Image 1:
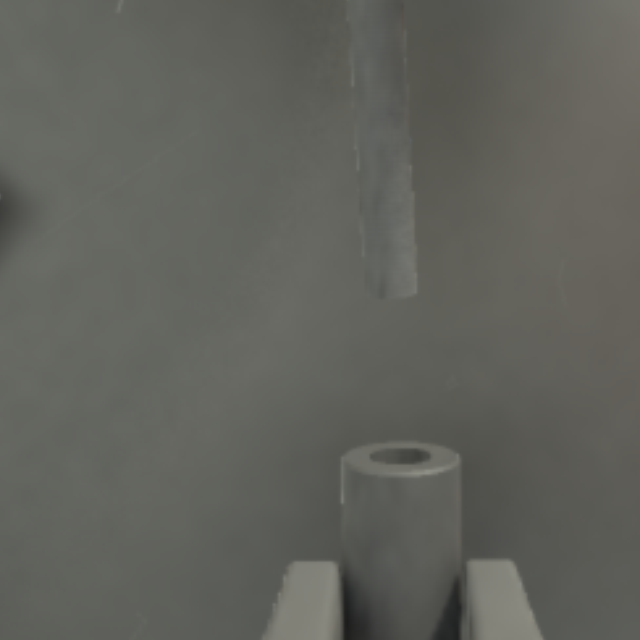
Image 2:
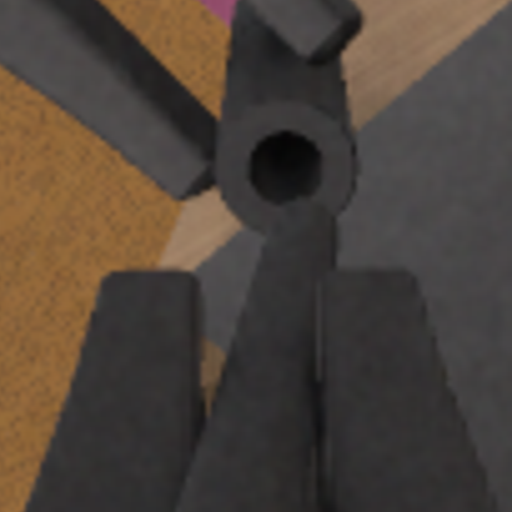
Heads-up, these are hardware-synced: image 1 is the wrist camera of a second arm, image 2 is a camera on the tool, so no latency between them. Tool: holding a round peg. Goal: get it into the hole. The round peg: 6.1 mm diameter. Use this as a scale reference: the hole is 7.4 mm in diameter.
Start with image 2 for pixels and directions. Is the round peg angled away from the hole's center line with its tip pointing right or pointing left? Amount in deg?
Right, 4°
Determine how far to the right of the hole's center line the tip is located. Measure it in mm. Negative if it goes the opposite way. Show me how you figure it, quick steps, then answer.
Tip at (303, 234), hole at (286, 168)
Gap along the axis ≈ 18.9 mm
Pushed straight in, it lands at (300, 167)
Its miss has a component of 14.7 px right
Scale that way ≈ 10.43 px/mm
Offset = 14.7 / 10.43 = 1.4 mm
Answer: 1.4
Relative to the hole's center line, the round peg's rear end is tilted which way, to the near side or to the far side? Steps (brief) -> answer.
If it were straight, the round peg would be seen about 19° from end-on
It's seen about 13° from end-on
Its rear end leans 19 - 13 = 6° to the near side, so its tip points to the far side
Answer: Near side
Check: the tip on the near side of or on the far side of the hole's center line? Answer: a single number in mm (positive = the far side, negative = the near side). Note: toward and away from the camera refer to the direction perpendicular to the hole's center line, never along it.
-0.1
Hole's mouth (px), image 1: (400, 455)
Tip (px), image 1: (391, 293)
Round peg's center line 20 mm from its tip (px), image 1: (381, 117)
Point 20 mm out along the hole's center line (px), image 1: (399, 284)
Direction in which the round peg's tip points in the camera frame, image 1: [0.05, 0.98, 0.21]
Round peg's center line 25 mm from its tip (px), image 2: (286, 312)
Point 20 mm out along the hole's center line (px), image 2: (287, 240)
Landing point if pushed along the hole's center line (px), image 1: (392, 453)
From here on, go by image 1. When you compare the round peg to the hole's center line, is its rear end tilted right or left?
Left
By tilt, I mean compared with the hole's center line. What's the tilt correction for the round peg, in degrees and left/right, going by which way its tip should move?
3° left
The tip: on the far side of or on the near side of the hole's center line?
Far side
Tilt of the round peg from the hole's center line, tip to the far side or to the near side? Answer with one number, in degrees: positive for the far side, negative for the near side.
7
